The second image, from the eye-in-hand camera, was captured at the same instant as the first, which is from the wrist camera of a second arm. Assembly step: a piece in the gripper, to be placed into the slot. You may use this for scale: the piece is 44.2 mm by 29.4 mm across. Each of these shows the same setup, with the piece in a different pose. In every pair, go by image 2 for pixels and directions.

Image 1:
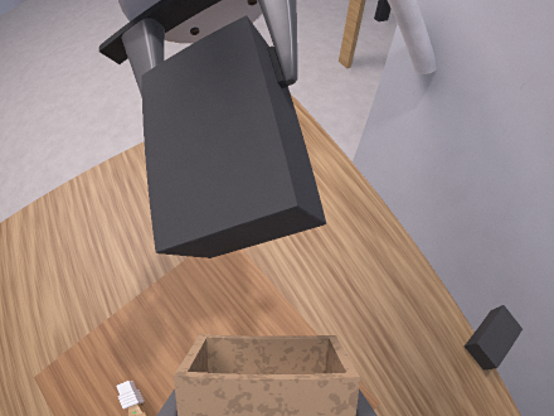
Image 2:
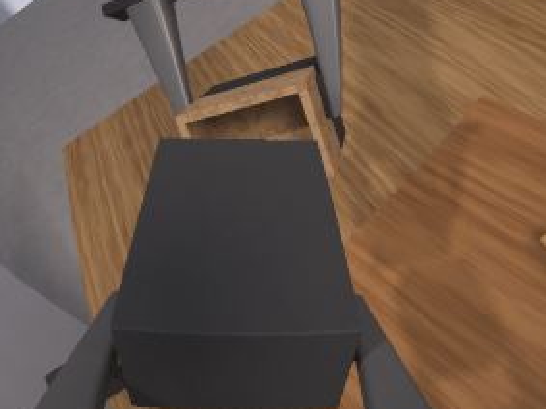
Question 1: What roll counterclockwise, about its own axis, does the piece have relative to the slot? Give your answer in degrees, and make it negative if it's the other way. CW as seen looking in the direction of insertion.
-22
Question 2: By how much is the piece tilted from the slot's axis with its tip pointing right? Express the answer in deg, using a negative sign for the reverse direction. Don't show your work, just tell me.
-16
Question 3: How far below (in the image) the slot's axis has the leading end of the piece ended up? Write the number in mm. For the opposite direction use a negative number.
-5.1
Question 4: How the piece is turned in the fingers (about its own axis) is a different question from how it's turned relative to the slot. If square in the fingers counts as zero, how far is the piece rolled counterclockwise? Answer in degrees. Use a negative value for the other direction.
0
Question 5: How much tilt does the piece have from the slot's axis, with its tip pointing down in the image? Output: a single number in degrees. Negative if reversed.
-8
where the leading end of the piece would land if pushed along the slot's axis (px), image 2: (268, 135)

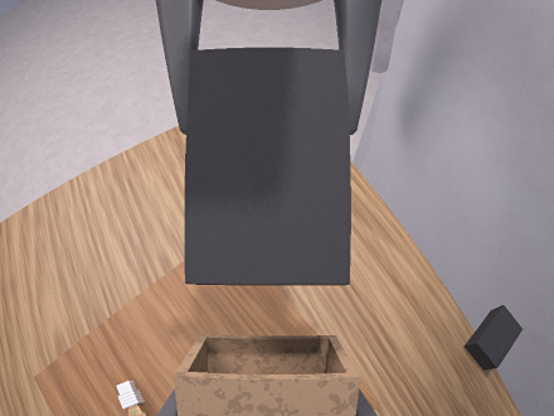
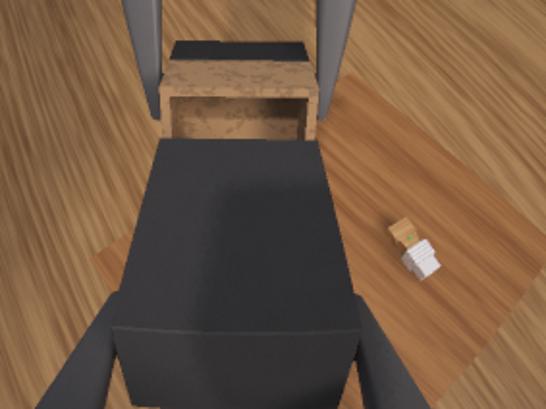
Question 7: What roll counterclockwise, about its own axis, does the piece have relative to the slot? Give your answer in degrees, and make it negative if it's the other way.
0
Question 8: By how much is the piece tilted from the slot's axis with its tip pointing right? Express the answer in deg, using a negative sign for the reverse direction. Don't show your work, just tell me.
0
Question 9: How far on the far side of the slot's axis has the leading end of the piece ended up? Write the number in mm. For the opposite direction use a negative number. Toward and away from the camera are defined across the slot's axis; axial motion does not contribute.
0.0
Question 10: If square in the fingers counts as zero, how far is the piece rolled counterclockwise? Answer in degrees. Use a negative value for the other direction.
0
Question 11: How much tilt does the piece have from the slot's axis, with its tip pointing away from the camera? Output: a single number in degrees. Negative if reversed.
0
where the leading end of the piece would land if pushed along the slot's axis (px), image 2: (238, 137)

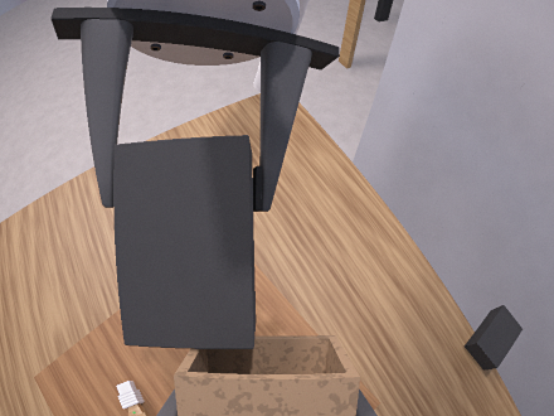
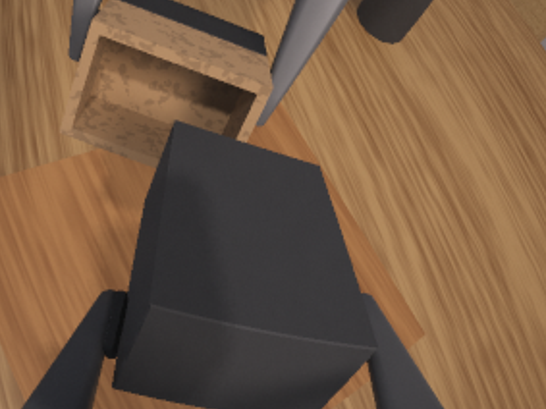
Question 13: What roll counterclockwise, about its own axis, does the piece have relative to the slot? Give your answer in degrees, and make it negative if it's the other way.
1
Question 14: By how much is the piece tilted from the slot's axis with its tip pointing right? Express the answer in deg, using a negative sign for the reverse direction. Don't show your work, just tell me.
-2
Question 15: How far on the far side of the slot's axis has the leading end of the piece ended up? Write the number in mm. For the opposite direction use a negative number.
20.2
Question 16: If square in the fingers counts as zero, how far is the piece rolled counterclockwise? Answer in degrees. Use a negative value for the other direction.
-21
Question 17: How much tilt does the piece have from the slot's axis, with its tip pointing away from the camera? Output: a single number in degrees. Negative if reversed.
1
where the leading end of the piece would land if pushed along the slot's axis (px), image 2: (230, 180)
